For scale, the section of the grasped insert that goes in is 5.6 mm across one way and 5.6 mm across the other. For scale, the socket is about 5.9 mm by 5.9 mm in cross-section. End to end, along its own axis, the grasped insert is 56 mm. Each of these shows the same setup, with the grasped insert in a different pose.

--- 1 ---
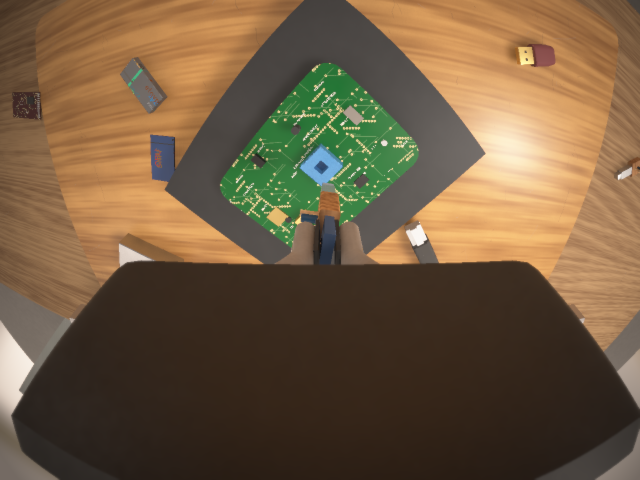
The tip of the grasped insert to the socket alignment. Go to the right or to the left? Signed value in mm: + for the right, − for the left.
-4.1

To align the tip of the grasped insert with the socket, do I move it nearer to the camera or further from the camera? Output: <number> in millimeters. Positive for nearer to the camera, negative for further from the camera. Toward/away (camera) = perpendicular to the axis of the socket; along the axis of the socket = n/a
+2.8

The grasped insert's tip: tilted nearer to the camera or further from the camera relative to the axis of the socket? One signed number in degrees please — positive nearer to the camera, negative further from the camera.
-4
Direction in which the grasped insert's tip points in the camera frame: [0.00, -0.48, 0.88]

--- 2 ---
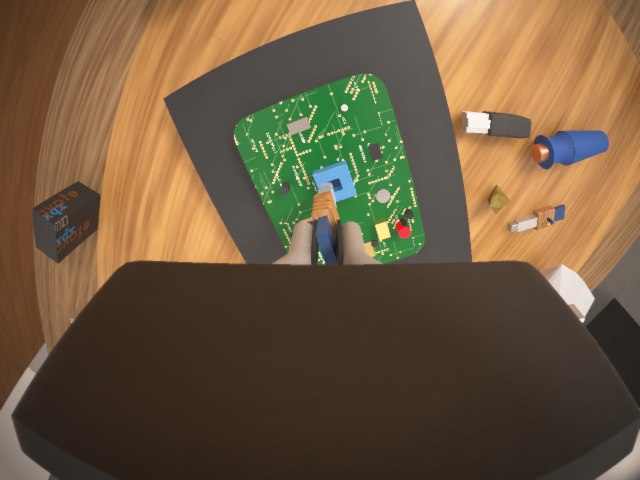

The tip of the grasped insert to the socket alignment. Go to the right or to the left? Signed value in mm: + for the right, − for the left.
+3.8

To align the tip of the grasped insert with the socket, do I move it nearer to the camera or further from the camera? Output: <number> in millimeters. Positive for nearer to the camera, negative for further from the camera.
+1.3

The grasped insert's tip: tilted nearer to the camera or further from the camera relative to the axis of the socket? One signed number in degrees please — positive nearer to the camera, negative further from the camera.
0
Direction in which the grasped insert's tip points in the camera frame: [0.00, -0.48, 0.88]

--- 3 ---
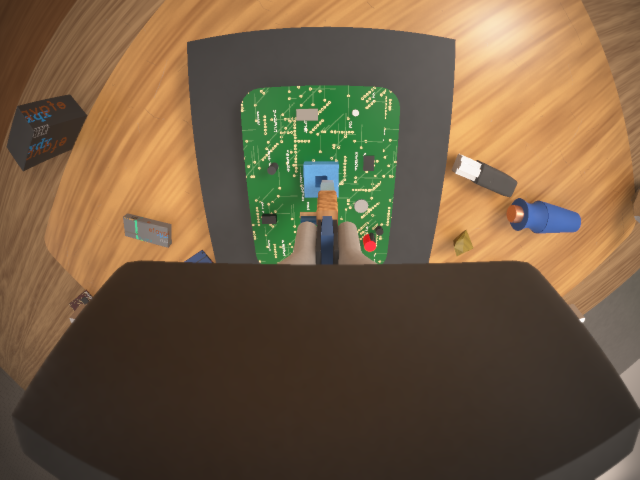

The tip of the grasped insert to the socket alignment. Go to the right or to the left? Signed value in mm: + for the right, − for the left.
-3.0

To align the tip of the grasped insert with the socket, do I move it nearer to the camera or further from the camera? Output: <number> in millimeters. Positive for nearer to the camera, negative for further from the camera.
+0.9

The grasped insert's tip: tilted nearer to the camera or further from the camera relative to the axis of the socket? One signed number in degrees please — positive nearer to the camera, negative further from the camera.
+2
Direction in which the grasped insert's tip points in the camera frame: [0.00, -0.51, 0.86]

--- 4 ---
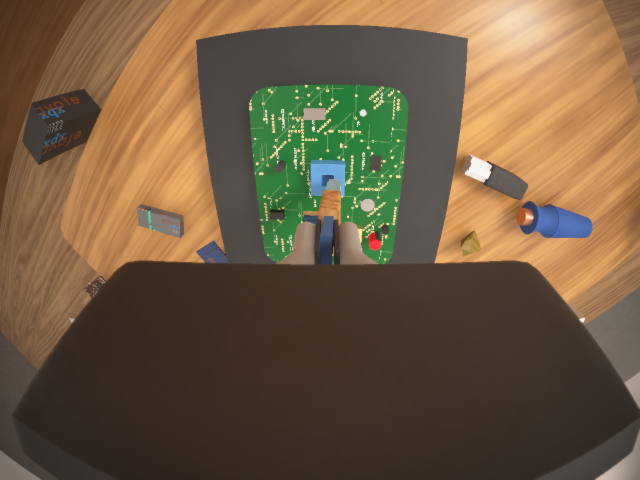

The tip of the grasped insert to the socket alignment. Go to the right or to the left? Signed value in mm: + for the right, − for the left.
-3.6

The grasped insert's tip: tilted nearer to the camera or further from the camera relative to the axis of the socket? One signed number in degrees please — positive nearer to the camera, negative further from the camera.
0
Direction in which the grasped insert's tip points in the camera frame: [0.07, -0.52, 0.85]

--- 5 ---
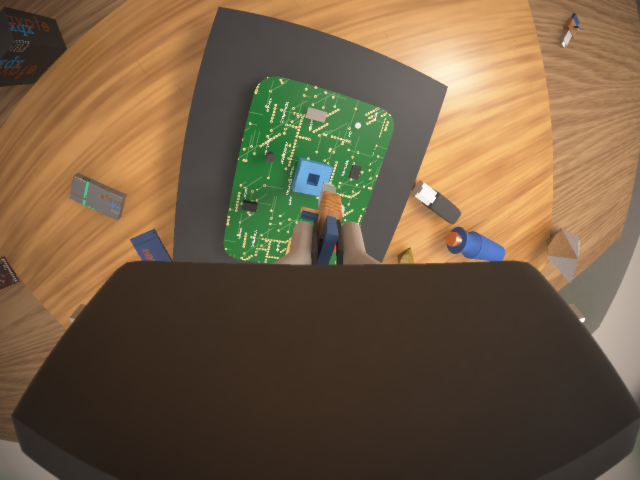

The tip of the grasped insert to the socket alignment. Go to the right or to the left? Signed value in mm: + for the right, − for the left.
-4.4

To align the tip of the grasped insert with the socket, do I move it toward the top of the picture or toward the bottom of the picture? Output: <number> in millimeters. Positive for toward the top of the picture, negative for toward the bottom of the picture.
+1.3

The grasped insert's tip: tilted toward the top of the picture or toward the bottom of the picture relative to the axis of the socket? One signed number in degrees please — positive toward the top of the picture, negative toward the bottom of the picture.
+1
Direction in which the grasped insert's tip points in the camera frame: [0.00, -0.48, 0.88]

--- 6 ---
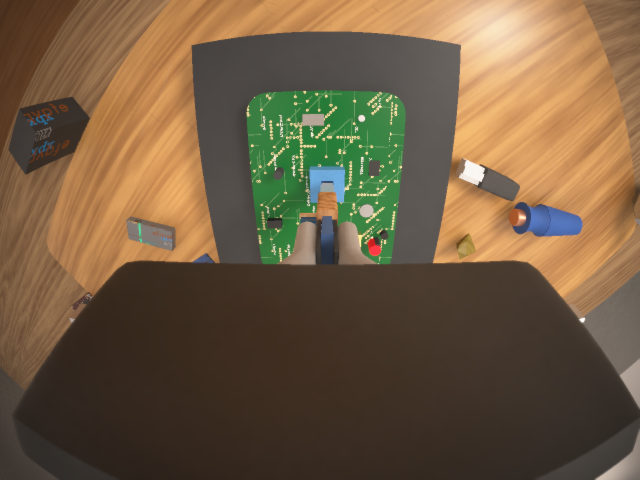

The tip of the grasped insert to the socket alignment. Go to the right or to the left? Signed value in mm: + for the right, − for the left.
0.0

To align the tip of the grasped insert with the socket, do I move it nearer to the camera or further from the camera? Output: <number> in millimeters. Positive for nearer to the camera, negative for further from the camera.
0.0

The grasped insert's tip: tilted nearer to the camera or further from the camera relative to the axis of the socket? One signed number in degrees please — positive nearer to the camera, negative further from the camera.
0
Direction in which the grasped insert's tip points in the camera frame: [0.00, -0.48, 0.88]

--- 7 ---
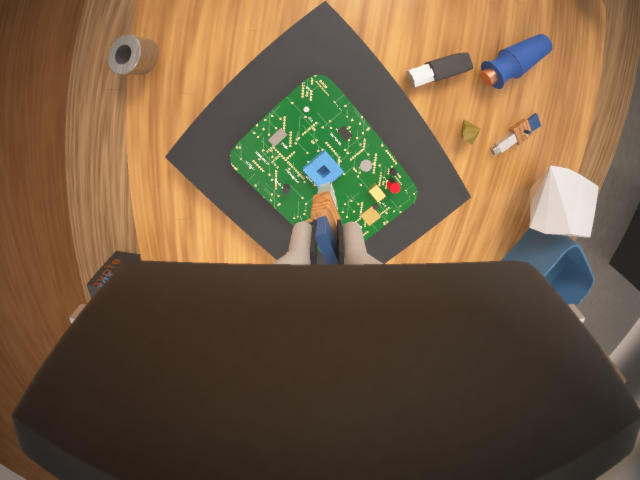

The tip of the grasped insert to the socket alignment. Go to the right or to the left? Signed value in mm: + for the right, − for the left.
+0.1

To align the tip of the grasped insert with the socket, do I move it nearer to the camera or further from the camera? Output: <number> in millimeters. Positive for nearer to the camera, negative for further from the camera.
+0.1
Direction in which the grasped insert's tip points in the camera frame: [0.00, -0.48, 0.88]

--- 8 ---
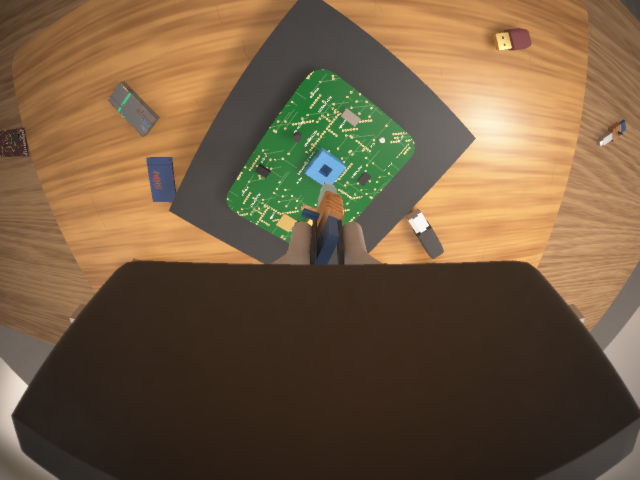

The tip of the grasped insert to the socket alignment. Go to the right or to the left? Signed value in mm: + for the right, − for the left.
+0.8

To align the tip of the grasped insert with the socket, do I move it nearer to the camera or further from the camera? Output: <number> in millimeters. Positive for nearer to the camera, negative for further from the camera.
-0.8

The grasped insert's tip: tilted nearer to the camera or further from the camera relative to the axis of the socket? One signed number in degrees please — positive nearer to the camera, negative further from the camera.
-5
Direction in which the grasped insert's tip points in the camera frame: [0.00, -0.48, 0.88]
